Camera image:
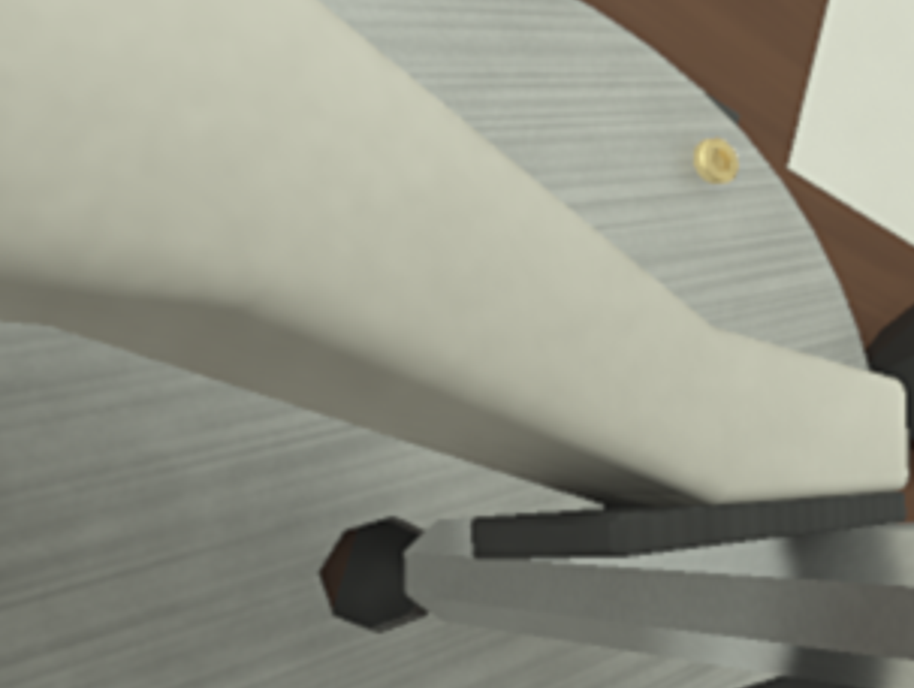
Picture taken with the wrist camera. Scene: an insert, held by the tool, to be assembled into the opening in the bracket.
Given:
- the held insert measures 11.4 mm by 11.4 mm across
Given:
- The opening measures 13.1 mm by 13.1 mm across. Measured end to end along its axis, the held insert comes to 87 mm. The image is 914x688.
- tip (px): (463, 568)
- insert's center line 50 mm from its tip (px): (695, 588)

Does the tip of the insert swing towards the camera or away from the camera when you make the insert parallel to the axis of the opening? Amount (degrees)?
towards, 6°

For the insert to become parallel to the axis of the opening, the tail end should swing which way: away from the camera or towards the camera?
away
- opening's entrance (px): (386, 574)
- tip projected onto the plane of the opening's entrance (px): (399, 562)

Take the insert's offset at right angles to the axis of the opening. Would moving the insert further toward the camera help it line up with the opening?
Yes

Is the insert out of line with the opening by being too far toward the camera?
No
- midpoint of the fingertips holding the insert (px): (854, 595)
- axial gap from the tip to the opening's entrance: 15 mm
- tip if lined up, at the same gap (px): (450, 580)
